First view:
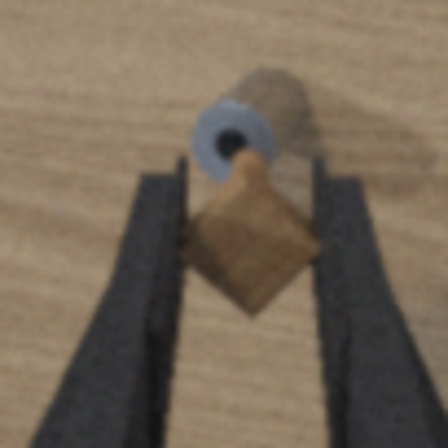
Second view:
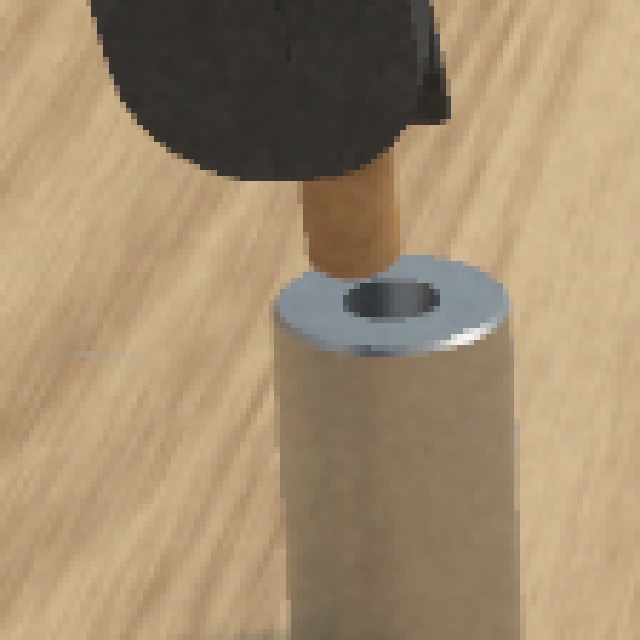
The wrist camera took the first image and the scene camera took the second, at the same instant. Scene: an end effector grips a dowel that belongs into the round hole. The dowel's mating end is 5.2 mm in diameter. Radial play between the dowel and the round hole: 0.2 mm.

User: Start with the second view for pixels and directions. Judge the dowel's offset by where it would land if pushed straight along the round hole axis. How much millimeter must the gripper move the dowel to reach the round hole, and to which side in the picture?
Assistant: 1.9 mm to the right
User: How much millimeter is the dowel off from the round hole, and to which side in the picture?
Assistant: 1.9 mm to the left
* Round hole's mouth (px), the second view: (391, 299)
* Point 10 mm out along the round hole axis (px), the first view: (211, 166)
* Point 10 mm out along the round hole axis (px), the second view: (384, 139)
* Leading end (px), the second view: (354, 253)
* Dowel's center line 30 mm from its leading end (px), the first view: (248, 247)
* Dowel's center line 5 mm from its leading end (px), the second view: (348, 184)
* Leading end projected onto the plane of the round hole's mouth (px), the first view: (258, 156)
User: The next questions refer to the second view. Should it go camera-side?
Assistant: No.
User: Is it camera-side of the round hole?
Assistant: Yes.
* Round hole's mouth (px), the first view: (231, 145)
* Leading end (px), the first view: (249, 166)
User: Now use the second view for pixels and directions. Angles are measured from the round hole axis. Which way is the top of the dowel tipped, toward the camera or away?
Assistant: toward
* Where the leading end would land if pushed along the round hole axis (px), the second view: (358, 330)
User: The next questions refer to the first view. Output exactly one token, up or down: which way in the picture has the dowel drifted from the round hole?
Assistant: down
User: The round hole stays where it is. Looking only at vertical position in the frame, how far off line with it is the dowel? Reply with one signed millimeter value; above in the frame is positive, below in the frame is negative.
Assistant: -1.3 mm
